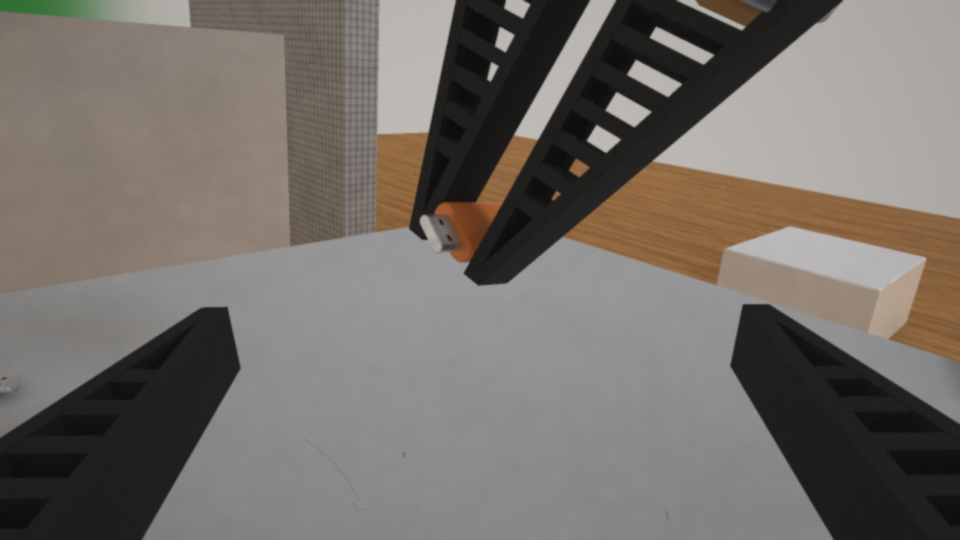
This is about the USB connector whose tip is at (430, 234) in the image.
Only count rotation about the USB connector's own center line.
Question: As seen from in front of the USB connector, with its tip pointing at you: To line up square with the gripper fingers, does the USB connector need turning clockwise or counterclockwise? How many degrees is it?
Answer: 26 degrees counterclockwise
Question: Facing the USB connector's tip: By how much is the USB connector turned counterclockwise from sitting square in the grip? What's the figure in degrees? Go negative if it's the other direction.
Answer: -26
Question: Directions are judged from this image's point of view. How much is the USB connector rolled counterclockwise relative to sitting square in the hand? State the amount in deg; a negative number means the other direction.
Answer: -26
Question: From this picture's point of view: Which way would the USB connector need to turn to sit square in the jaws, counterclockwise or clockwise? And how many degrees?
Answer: 26 degrees counterclockwise
